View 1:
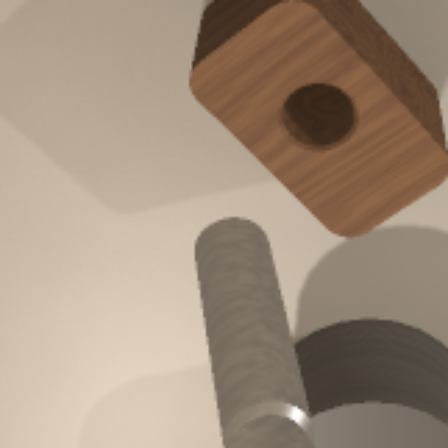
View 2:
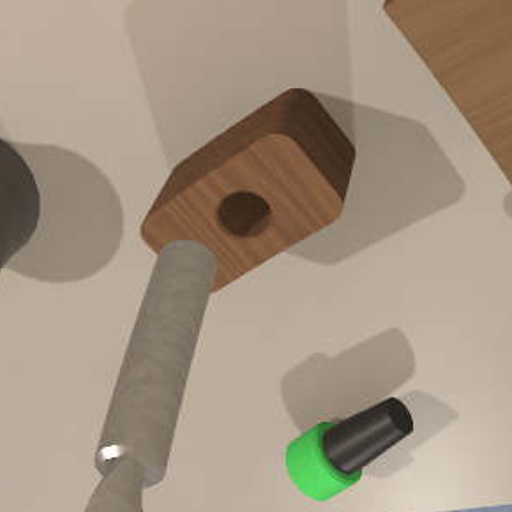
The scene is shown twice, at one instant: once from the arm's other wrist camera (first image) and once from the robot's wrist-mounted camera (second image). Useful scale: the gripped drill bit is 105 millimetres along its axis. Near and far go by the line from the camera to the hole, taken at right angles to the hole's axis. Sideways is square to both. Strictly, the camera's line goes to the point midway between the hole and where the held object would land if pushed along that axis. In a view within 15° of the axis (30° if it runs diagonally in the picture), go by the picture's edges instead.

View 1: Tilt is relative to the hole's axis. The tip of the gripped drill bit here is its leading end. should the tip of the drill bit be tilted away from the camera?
no
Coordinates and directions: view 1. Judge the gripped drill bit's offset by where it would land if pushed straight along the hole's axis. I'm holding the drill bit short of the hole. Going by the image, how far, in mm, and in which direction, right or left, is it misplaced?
13 mm, left
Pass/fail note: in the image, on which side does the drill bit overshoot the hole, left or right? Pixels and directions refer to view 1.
Left
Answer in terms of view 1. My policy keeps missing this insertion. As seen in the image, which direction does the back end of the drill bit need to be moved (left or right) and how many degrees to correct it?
Left, 8 degrees
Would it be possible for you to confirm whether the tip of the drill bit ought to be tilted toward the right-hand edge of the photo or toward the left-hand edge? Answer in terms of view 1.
It ought to be tilted toward the right-hand edge.
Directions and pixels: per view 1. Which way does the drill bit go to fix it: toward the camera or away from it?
Toward the camera, 3 mm.
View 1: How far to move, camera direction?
3 mm toward the camera.
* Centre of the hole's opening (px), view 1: [318, 116]
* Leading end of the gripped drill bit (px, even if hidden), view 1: [231, 246]
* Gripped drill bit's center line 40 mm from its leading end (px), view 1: [262, 407]
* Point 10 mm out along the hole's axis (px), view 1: [318, 143]
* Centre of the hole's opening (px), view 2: [244, 216]
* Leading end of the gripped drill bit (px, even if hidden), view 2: [188, 258]
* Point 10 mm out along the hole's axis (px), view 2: [235, 239]
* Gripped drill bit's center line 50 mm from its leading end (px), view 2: [124, 489]
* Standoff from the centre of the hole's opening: 38 mm
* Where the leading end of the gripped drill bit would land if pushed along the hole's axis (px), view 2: [232, 166]
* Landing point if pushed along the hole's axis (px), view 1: [242, 131]
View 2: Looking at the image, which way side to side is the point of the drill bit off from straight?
Left
